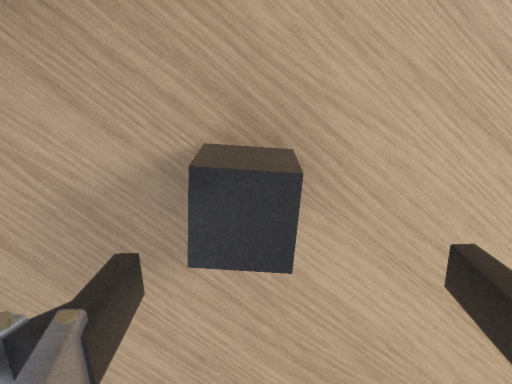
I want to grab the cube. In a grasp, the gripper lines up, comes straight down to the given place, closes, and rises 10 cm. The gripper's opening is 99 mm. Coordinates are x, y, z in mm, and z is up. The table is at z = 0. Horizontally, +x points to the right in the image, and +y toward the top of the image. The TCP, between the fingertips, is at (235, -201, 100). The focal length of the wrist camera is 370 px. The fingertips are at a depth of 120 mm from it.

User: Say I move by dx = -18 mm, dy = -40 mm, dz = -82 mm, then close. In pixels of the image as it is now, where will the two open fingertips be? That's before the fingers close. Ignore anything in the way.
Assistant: (160, 259) and (333, 255)

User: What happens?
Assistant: A finger catches its edge, and pushes it aside.

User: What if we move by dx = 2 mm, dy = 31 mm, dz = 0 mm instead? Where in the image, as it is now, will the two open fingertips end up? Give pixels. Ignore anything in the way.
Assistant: (138, 182) and (471, 173)

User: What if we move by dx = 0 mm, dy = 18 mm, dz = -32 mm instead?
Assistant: (161, 190) and (414, 182)

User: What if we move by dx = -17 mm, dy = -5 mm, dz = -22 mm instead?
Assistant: (115, 255) and (372, 249)

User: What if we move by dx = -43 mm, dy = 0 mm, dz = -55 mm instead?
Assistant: (84, 212) and (297, 206)

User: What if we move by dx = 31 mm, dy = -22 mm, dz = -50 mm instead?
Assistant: (242, 259) and (453, 253)

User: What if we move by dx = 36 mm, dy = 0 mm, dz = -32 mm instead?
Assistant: (253, 232) and (497, 226)

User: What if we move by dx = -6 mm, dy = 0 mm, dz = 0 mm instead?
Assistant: (123, 274) and (427, 266)
